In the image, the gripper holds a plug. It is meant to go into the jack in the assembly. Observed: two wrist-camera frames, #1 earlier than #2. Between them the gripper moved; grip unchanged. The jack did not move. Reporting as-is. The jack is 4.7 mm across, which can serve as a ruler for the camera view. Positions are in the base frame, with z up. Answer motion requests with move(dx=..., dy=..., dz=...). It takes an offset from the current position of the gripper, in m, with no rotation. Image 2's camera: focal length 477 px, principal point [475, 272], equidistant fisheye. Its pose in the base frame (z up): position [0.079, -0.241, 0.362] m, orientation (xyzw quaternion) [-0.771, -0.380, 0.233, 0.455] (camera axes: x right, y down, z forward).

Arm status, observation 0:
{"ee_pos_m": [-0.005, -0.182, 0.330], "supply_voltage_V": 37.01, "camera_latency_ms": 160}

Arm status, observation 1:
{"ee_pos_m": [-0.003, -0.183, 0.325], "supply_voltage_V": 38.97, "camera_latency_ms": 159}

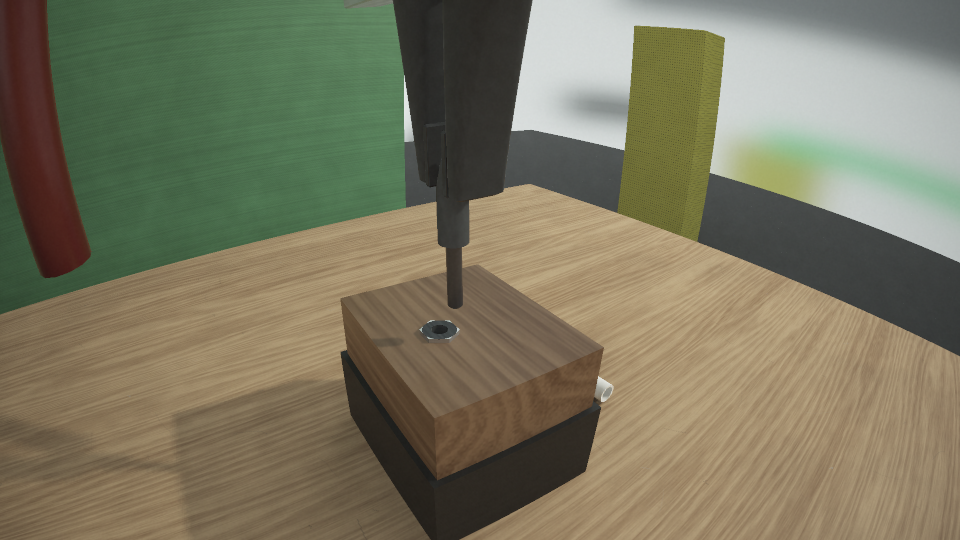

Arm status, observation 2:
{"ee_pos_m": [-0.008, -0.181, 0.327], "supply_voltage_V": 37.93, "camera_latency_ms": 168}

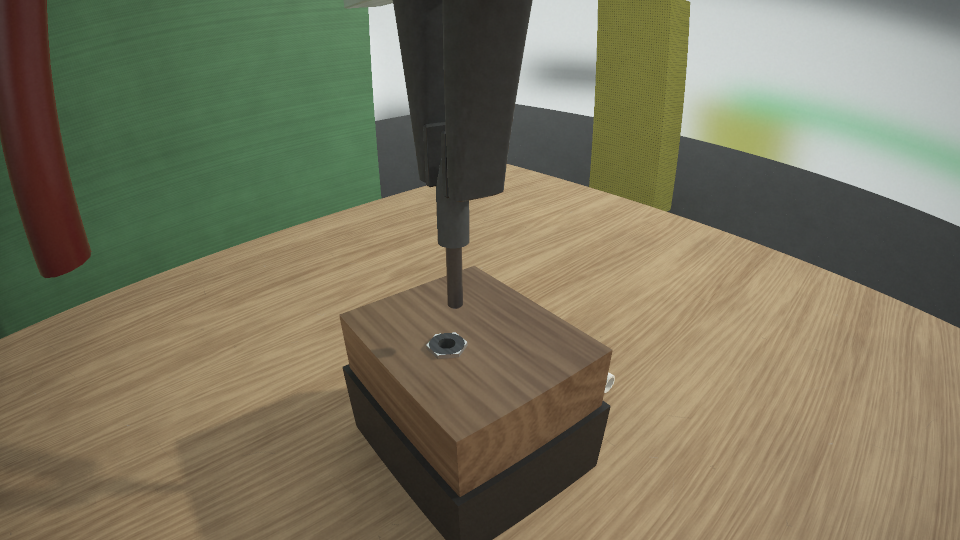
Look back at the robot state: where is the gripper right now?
[-0.008, -0.181, 0.327]
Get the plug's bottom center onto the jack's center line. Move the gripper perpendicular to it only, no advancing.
move(dx=0.000, dy=-0.003, dz=0.000)
